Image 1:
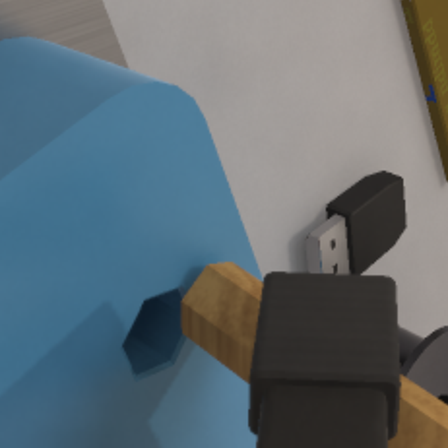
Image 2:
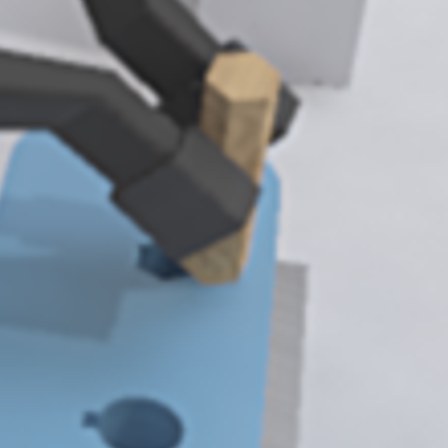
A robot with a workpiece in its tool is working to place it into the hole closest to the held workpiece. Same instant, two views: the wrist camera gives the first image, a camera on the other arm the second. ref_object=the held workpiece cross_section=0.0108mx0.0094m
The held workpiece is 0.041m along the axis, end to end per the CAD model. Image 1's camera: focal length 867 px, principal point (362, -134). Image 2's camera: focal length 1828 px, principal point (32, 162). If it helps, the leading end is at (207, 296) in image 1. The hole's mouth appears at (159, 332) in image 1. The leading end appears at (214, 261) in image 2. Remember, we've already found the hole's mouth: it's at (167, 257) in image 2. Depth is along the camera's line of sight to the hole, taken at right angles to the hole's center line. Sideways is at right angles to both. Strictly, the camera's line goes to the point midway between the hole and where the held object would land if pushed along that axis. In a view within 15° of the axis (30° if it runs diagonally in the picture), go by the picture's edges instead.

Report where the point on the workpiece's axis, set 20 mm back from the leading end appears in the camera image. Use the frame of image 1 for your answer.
(318, 375)
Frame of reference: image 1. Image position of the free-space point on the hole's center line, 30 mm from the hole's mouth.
(327, 441)
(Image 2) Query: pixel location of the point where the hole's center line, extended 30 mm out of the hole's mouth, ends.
(187, 103)
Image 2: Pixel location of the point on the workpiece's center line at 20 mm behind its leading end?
(228, 176)
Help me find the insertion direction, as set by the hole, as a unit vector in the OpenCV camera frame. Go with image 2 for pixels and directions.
[-0.06, 0.80, 0.60]
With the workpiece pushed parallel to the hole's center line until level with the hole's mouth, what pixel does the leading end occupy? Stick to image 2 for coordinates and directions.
(214, 266)
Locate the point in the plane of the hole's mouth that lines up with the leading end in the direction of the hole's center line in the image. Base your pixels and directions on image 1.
(202, 293)
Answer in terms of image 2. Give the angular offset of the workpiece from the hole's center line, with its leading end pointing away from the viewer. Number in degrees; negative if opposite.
+10
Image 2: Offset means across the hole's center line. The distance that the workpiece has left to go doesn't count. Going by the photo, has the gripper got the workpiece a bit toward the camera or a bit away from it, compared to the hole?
A bit toward the camera, 0.7 mm.
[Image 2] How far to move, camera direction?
0.7 mm away from the camera.
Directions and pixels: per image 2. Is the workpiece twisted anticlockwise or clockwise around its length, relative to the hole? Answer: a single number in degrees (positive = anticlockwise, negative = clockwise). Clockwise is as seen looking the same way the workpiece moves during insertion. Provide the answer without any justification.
-13
